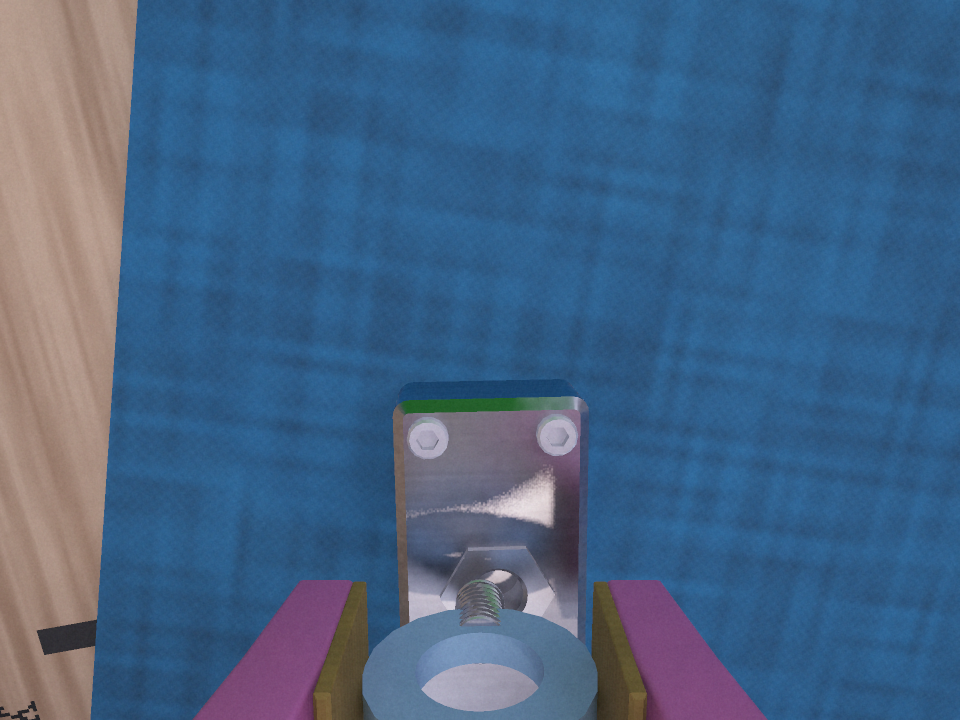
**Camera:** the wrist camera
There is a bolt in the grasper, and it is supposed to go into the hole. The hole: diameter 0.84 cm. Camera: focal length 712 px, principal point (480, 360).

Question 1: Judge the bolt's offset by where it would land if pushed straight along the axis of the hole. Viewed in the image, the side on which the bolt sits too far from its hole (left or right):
Left

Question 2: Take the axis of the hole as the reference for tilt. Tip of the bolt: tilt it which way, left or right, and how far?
2.6° to the left

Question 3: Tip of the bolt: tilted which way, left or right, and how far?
2.6° to the right
